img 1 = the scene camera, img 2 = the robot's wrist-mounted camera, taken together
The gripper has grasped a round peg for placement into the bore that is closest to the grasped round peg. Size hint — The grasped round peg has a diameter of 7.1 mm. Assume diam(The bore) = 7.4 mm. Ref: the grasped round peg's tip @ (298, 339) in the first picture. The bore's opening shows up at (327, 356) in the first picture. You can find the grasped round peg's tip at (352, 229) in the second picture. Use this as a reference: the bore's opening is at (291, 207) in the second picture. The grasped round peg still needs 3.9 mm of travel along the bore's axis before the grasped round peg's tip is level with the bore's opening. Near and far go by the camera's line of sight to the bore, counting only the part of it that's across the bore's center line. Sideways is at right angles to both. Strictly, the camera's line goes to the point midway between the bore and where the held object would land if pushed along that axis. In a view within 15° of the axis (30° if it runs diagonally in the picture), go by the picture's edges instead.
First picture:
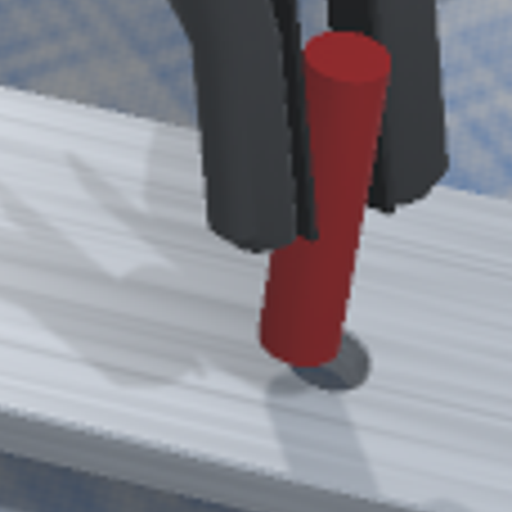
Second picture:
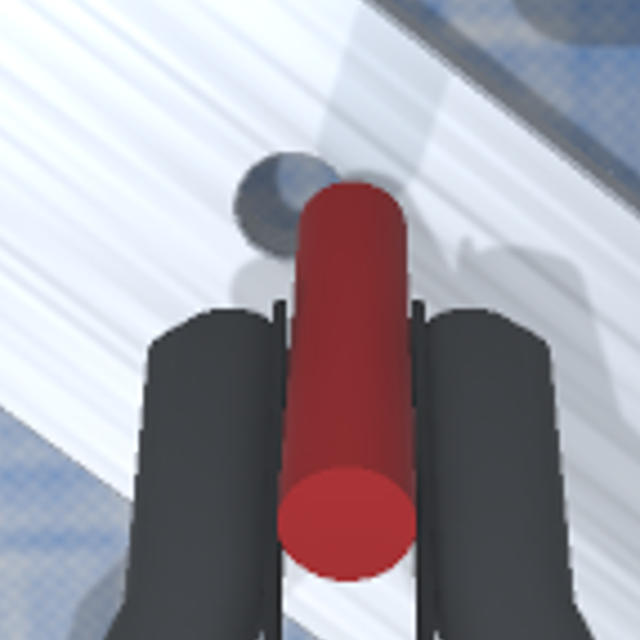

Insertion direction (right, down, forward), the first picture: [-0.07, 0.76, 0.65]
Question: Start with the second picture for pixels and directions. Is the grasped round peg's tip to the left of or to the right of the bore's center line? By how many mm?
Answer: Right, 4.0 mm
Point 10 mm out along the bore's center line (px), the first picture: (353, 281)
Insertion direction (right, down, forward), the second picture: [-0.01, -0.22, 0.98]
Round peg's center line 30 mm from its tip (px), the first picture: (347, 59)
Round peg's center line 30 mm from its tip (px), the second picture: (347, 520)
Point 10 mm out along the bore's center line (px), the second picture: (288, 260)
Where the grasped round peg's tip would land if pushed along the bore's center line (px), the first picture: (289, 368)
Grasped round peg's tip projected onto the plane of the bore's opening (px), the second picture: (351, 209)
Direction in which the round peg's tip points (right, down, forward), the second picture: [0.01, -0.38, 0.92]
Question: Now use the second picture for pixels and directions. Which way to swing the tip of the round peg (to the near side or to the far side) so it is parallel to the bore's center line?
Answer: Far side
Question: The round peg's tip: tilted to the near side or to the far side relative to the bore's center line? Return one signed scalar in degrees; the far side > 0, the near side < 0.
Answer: -10
